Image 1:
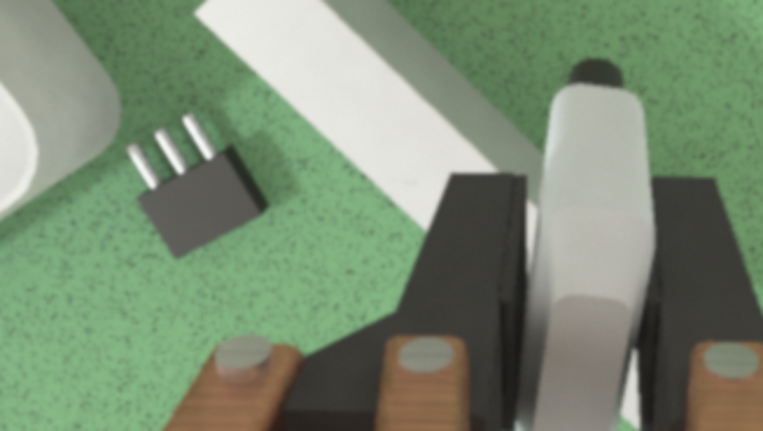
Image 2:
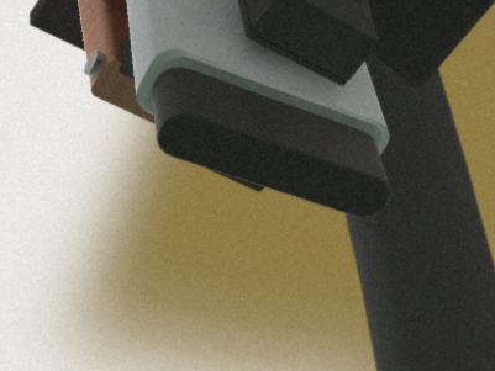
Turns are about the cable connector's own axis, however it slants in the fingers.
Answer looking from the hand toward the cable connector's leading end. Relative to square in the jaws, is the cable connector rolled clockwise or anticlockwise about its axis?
clockwise
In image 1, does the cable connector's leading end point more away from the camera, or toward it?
away
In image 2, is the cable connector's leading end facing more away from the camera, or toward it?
toward
